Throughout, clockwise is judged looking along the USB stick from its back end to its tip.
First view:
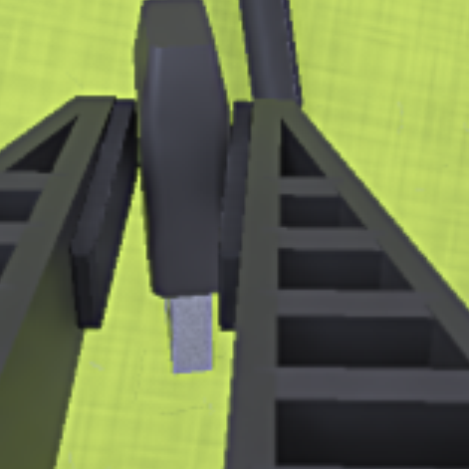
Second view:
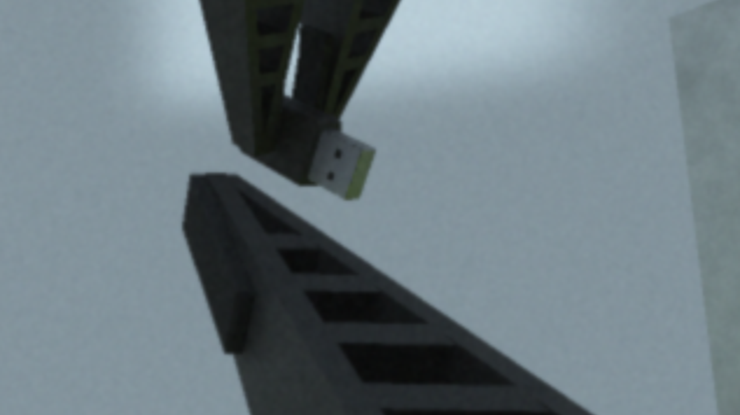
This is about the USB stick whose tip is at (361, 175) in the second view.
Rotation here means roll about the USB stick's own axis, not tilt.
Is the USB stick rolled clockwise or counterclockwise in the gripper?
counterclockwise

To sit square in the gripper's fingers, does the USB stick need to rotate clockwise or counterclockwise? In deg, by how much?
clockwise, 10°

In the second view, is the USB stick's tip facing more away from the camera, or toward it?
toward
